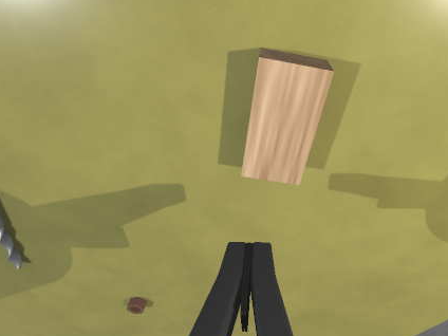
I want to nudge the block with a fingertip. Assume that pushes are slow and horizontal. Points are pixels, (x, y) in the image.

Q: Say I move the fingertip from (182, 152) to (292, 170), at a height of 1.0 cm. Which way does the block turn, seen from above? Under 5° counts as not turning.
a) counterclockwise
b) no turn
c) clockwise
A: a

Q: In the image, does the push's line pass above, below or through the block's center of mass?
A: Below it
